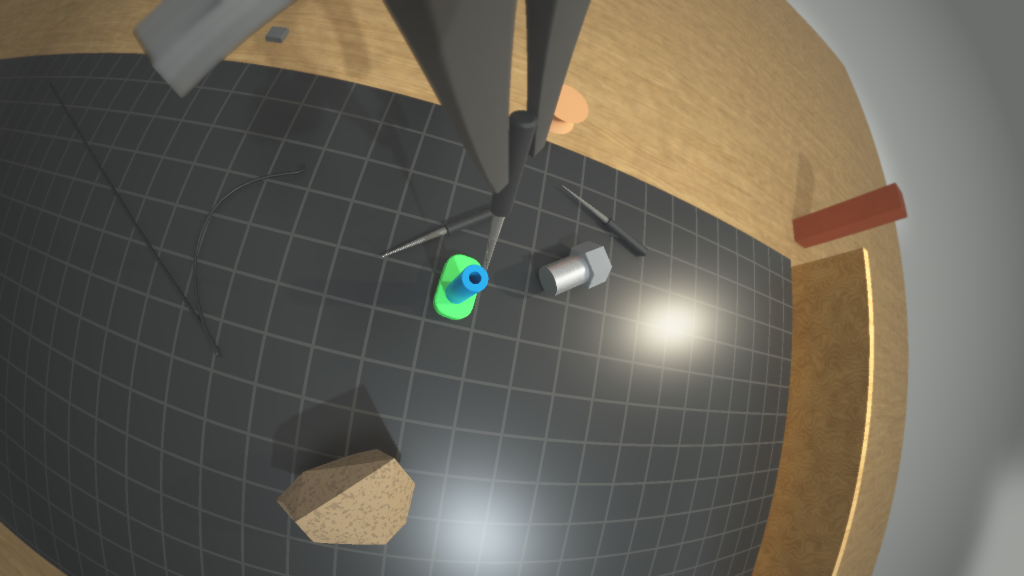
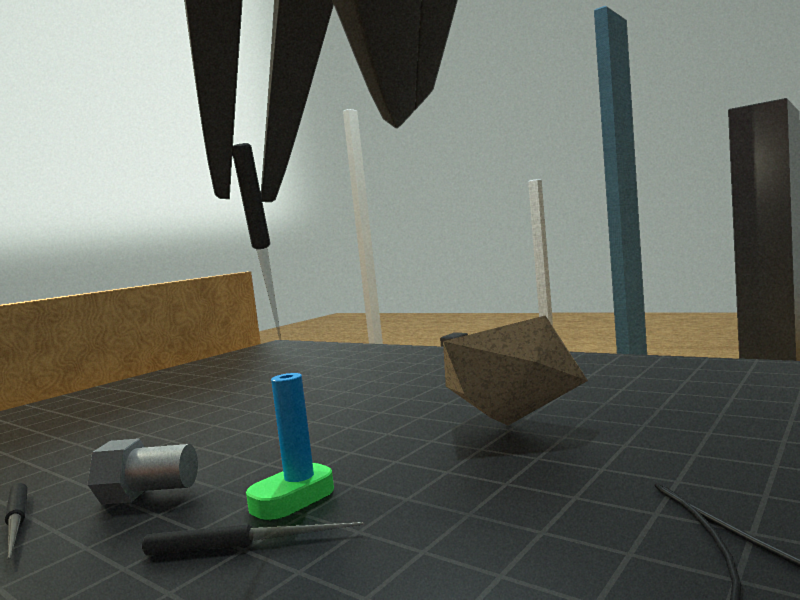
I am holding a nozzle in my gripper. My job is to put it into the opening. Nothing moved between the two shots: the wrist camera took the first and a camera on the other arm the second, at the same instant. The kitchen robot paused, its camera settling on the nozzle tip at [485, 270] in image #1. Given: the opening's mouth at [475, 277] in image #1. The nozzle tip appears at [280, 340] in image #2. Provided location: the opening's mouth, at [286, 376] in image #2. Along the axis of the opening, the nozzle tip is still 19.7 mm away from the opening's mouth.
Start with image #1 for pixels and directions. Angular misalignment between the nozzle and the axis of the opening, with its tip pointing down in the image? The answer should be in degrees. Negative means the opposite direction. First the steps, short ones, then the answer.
Tip at [485, 270]
50 mm back along its center line: [499, 212]
If it were straight, that would be at [519, 244]
The difference has a component of 31.6 px up in the image
At about 2.28 px/mm, that's 31.6 / 2.28 = 13.9 mm
Its rear end leans asin(13.9 / 50) = 16° that way, so its tip points down in the image
=> +16
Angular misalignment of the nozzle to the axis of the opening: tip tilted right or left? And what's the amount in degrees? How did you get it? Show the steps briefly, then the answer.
Tip at [485, 270]
50 mm back along its center line: [499, 212]
If it were straight, that would be at [519, 244]
The difference has a component of 17.6 px left
At about 2.3 px/mm, that's 17.6 / 2.3 = 7.7 mm
Its rear end leans asin(7.7 / 50) = 9° that way, so its tip points right
=> right, 9°
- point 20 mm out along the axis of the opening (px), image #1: [484, 270]
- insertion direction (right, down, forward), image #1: [-0.34, 0.17, 0.93]
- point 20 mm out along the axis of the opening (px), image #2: [281, 339]
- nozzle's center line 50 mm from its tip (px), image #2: [262, 250]
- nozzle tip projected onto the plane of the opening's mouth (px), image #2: [285, 376]
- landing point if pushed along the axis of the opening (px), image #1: [476, 277]
